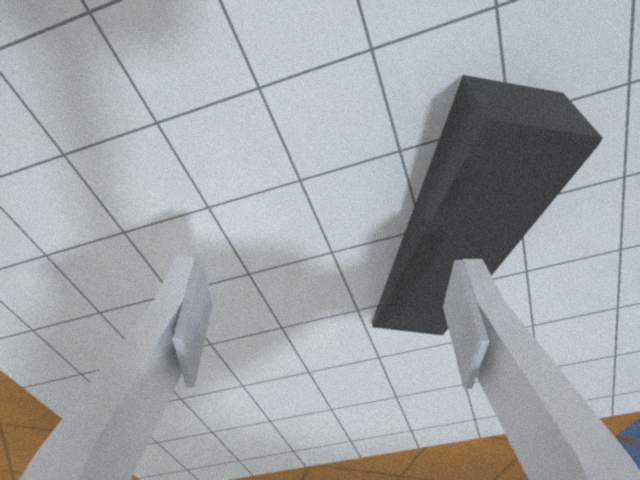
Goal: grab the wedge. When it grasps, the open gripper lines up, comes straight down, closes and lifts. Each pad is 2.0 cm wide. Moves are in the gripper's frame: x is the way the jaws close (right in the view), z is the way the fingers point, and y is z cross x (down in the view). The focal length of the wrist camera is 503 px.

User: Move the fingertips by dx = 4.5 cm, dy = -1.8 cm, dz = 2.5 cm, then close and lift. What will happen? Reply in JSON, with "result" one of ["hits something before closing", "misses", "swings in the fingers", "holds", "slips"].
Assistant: {"result": "holds"}

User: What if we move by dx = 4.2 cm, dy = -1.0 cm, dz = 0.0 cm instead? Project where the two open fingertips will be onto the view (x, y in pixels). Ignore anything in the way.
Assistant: (353, 257) and (603, 259)

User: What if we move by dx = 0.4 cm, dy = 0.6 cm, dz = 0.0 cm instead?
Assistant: (225, 295) and (459, 296)

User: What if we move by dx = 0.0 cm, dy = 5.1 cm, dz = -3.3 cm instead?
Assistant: (212, 474) and (439, 475)

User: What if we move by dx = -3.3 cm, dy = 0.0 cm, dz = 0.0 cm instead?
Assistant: (94, 281) and (334, 282)

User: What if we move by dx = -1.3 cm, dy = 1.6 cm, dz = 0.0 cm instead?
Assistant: (174, 317) and (398, 319)

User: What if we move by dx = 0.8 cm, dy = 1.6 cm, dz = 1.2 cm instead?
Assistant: (246, 290) and (457, 291)

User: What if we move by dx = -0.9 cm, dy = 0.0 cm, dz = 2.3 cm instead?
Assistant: (191, 232) and (405, 233)
